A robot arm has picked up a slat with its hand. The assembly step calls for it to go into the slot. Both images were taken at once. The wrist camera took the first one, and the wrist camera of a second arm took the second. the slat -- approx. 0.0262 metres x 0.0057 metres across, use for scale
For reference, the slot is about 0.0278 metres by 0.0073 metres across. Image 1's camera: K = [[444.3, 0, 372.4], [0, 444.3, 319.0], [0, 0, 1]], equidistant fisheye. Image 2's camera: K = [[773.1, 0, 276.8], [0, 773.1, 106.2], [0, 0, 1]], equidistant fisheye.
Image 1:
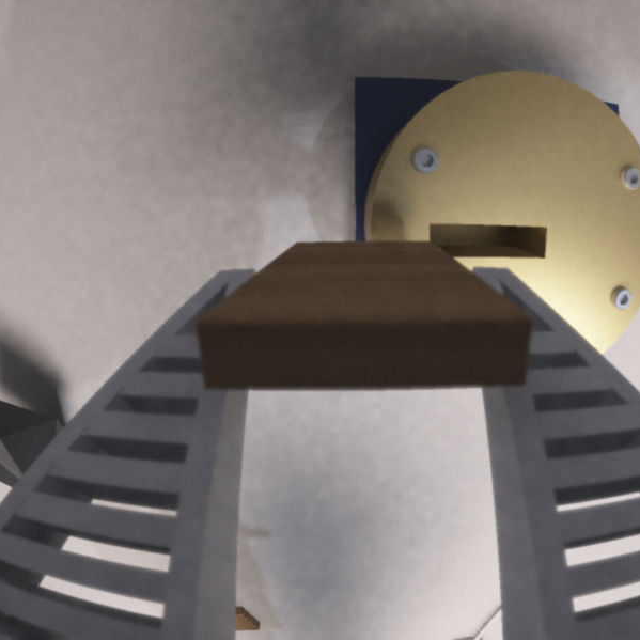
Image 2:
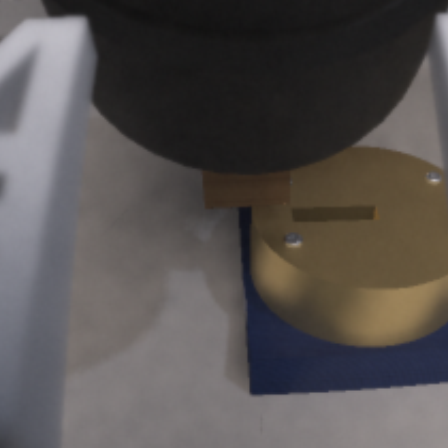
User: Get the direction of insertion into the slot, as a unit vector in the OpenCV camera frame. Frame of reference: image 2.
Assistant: [-0.04, 0.86, 0.50]
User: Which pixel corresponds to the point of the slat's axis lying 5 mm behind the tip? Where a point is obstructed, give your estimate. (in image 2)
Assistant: x=246, y=188
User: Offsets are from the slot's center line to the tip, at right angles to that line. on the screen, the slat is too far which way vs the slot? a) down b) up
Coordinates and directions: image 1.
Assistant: a
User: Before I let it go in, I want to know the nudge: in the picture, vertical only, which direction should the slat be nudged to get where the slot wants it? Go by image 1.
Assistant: Up
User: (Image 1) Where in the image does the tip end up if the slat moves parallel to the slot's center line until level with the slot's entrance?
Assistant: x=361, y=250
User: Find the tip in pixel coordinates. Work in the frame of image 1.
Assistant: x=363, y=255
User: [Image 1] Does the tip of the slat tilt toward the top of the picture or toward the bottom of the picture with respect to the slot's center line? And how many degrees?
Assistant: 0 degrees
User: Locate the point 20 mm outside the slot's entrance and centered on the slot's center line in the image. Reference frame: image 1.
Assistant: x=526, y=254
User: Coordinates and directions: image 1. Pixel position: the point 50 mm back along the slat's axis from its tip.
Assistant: x=364, y=335
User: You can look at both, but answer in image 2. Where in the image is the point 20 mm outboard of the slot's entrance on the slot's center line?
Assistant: x=340, y=162
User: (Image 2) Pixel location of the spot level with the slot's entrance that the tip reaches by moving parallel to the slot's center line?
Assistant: x=246, y=220
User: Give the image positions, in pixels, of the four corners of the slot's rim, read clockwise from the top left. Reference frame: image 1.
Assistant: x=429, y=223, x=547, y=226, x=545, y=258, x=429, y=257
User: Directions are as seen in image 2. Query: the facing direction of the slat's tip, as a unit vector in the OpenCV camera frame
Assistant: [0.01, 0.86, 0.50]
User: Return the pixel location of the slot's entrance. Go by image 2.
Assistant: x=335, y=213
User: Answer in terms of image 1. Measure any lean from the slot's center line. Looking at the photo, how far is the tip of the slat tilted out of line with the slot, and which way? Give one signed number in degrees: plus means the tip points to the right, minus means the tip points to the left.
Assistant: 3°
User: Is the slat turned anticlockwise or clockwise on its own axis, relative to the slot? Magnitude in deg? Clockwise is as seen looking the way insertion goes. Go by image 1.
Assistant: 0 degrees
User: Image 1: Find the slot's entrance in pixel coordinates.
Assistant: x=490, y=241
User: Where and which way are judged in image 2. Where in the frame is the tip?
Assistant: x=247, y=201
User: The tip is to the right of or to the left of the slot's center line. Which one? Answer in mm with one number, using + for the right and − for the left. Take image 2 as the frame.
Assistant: -27.8
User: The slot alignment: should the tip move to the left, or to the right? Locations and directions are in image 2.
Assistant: Right
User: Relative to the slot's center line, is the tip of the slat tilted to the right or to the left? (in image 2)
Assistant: Right
